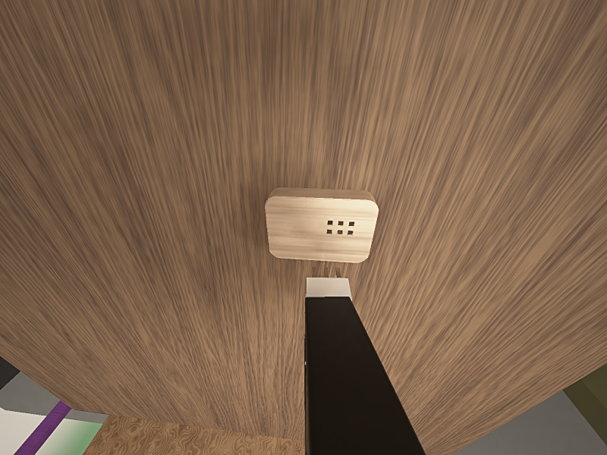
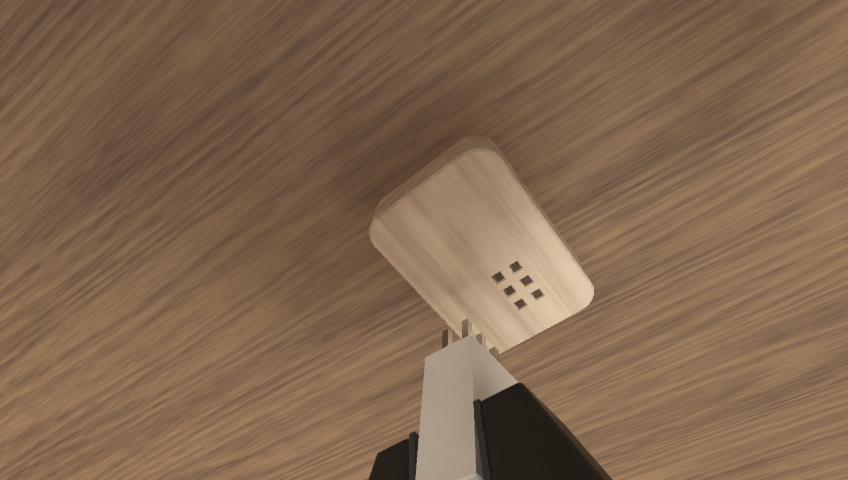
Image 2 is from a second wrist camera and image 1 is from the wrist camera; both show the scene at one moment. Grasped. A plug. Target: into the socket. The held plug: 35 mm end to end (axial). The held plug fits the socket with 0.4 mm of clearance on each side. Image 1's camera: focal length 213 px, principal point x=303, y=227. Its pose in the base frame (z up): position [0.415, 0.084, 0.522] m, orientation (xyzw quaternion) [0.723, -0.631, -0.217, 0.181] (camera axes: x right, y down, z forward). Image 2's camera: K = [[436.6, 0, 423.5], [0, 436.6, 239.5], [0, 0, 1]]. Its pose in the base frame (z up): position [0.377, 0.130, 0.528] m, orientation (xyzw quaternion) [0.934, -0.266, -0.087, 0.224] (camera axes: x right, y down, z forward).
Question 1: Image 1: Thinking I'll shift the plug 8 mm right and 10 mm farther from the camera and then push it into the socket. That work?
No. That move goes the wrong way. Tilt the plug's rear end 3° left and 5° closer to the camera, pivoting on its leading end. Move the plug 8 mm right and 10 mm closer to the camera. Then push it straight in.
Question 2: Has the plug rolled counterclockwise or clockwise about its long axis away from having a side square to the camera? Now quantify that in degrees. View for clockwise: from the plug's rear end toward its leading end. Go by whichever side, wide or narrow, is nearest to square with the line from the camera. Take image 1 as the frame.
7° clockwise
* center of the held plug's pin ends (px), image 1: x=325, y=272
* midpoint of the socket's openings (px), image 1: x=340, y=228
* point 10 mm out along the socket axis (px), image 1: x=341, y=240
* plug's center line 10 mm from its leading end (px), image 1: x=326, y=291
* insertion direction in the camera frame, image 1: [0.08, -0.54, 0.84]
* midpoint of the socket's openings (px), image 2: x=518, y=286
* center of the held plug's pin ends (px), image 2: x=470, y=340
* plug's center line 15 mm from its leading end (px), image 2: x=472, y=399
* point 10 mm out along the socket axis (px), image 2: x=524, y=310
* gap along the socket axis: 19 mm
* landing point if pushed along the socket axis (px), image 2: x=467, y=290
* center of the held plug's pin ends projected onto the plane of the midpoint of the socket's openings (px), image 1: x=325, y=245
